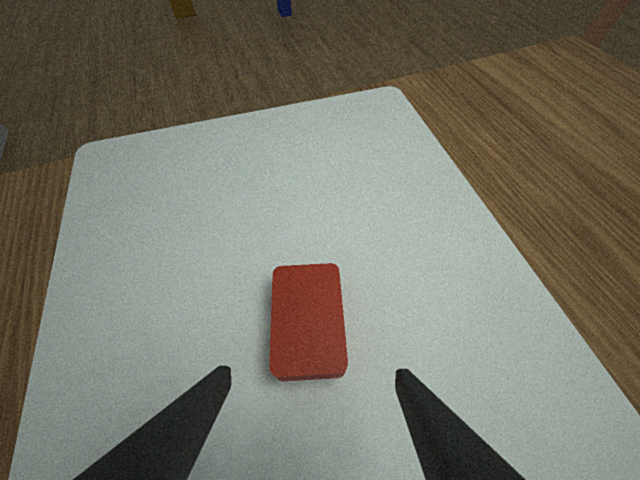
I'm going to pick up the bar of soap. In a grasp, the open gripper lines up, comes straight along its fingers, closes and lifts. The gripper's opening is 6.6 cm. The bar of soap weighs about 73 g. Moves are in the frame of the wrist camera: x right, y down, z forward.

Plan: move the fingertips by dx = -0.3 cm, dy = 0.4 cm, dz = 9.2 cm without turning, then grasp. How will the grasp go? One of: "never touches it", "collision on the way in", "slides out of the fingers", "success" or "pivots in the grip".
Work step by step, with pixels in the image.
Open fingertips: (264, 323) and (357, 324)
Their height above the table: 1.7 cm
Way in: clear.
The fingers overlap it by 1.3 cm from their tips.
Width at the pads: 5.1 cm
Once gripped, the pads press on it about 5° from head-on.
Weight: about 73 g
Center of mass: (308, 319)
The pads can hold that.
Answer: success

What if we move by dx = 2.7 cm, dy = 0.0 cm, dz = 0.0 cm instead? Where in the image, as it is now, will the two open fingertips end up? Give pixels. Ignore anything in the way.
(297, 376) and (462, 379)

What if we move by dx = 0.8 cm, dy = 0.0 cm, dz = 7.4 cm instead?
(277, 324) and (379, 326)

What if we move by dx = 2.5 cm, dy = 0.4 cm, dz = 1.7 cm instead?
(296, 368) and (441, 370)

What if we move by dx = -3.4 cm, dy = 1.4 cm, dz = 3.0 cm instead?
(181, 378) and (312, 380)
